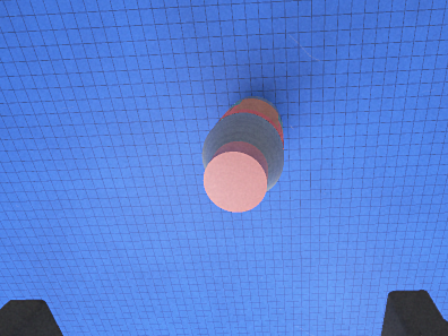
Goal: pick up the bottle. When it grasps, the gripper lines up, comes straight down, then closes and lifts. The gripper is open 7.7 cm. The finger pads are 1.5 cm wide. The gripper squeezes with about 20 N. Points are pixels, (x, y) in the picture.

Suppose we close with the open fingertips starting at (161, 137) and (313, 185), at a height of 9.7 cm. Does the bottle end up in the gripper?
Yes
